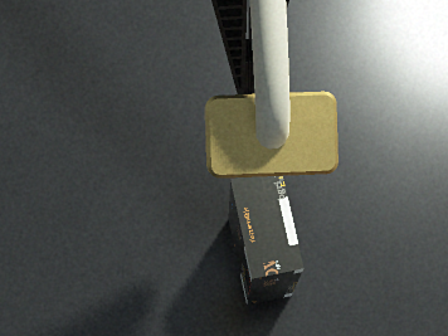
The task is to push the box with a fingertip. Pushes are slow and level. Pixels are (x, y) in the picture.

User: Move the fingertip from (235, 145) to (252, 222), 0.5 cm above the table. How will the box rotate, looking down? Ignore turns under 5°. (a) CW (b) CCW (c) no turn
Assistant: c
